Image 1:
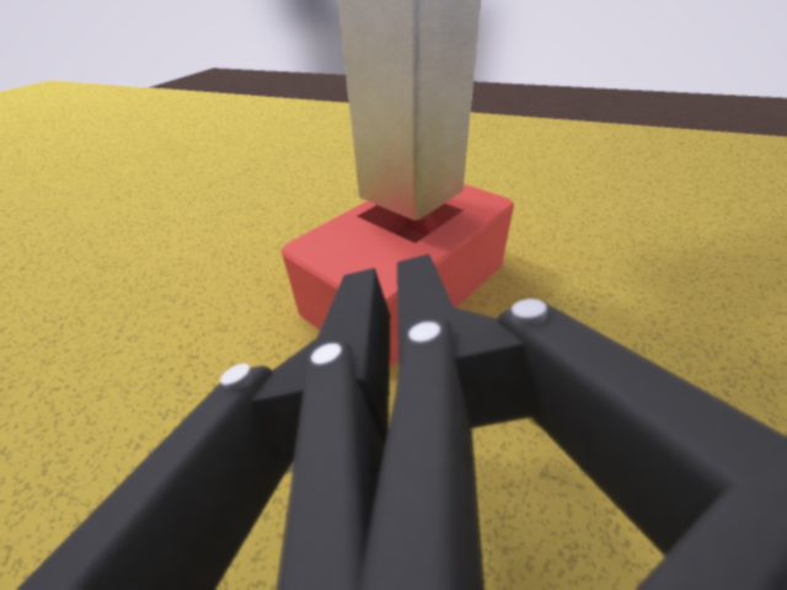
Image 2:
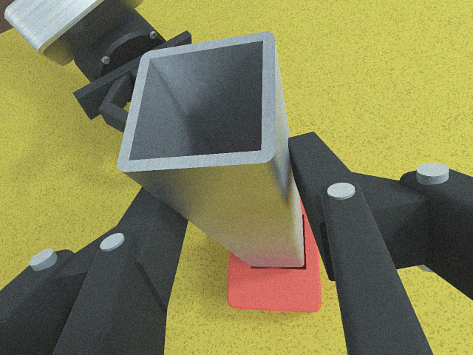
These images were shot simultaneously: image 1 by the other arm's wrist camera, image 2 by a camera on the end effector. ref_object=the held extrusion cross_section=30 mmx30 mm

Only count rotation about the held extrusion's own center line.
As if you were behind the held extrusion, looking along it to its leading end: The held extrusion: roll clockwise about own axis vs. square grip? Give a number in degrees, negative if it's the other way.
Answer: 12

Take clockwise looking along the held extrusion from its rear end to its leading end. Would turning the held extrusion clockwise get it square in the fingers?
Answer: no
